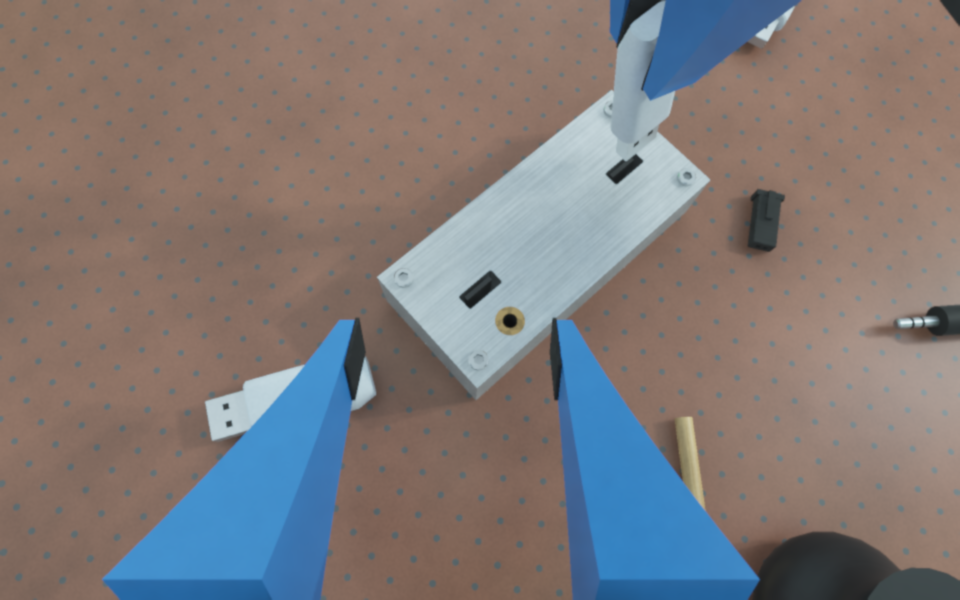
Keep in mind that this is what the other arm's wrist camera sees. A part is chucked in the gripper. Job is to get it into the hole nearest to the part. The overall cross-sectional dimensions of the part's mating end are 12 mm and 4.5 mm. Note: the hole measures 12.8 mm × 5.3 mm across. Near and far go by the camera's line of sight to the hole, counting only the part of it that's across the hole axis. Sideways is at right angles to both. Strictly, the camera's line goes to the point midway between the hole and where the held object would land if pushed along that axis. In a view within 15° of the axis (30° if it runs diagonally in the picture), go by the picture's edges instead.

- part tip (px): (635, 144)
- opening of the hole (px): (624, 167)
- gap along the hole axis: 12.9 mm
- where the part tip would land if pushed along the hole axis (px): (625, 167)
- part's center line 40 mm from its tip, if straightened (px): (681, 50)

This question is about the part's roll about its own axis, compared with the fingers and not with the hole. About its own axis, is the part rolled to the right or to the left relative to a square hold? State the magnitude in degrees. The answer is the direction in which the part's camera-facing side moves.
right, 15 deg

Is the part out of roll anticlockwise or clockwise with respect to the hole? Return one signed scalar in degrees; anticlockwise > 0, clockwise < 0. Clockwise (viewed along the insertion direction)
-4

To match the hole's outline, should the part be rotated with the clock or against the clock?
against
